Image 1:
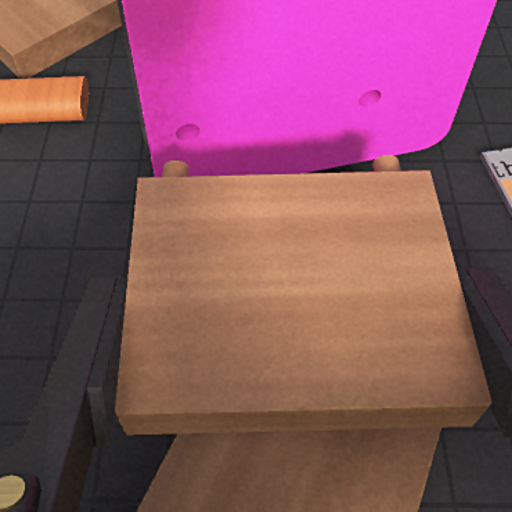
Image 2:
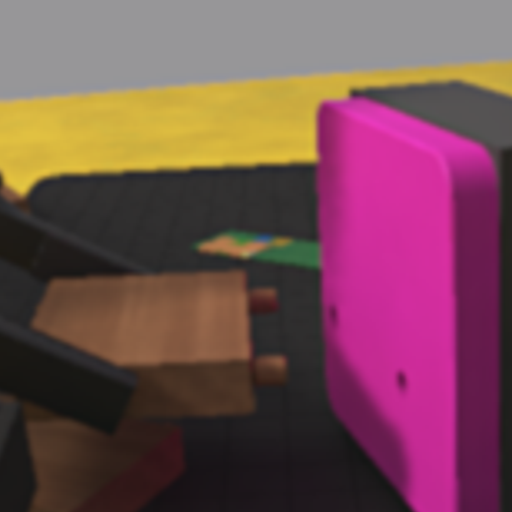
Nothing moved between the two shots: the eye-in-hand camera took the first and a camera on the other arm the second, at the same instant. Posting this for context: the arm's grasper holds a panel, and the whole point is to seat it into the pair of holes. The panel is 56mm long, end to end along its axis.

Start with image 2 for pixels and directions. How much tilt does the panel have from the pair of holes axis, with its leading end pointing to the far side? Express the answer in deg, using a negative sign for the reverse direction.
-11

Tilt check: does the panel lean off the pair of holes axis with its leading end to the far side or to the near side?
Near side

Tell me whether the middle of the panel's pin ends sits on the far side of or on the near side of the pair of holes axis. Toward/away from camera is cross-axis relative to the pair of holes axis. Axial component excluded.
Far side

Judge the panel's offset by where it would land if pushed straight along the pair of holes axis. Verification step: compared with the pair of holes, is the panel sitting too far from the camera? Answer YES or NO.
YES

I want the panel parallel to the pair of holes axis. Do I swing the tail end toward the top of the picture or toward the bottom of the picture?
Down
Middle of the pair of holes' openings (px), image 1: (280, 115)
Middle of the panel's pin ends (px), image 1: (280, 163)
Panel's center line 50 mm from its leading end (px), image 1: (298, 385)
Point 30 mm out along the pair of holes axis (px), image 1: (317, 212)
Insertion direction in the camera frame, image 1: [-0.23, -0.74, 0.63]
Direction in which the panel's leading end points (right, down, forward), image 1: [-0.02, -0.76, 0.65]
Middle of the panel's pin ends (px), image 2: (281, 332)
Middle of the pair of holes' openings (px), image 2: (365, 348)
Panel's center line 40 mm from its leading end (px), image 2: (104, 341)
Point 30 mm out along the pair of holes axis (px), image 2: (236, 367)
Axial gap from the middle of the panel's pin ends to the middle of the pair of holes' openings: 18.2 mm
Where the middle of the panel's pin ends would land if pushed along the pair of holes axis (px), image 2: (357, 322)
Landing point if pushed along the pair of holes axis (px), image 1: (260, 106)
